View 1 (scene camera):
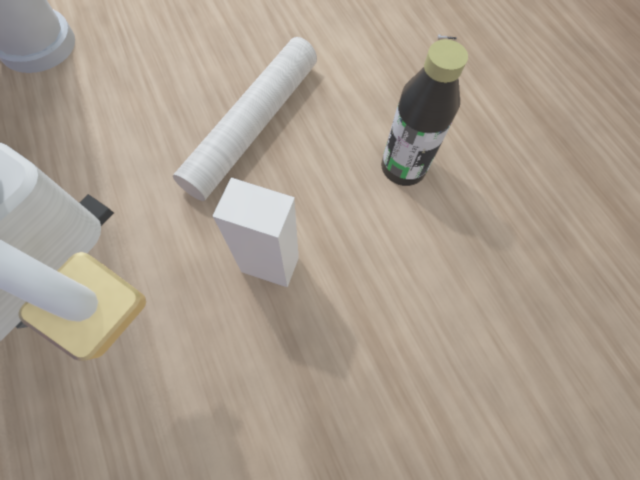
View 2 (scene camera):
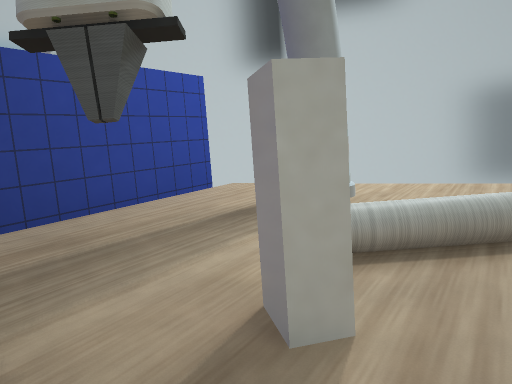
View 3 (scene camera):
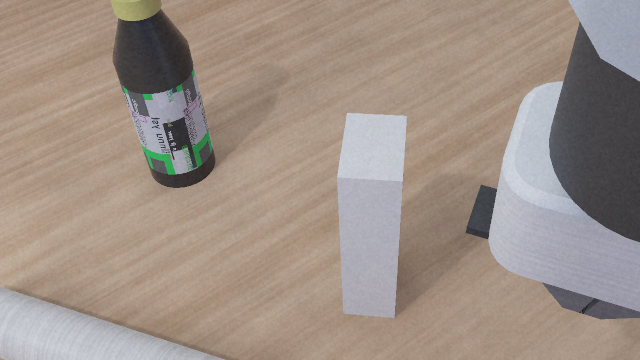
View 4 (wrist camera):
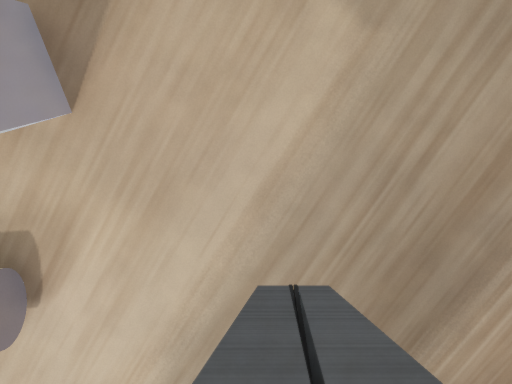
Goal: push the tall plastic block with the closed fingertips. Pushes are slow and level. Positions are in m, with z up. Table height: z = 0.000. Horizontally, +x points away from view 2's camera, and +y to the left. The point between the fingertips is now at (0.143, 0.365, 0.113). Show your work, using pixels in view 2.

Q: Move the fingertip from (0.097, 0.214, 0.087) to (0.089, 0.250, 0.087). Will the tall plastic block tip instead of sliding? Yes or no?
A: Center of mass: (298, 199)
Path: (368, 147) to (300, 152)
The push is 0.087 m up, and the edge of the base is 0.016 m past the center of mass.
Tipping takes table friction over about 0.2, and most tables have more.
Answer: Yes
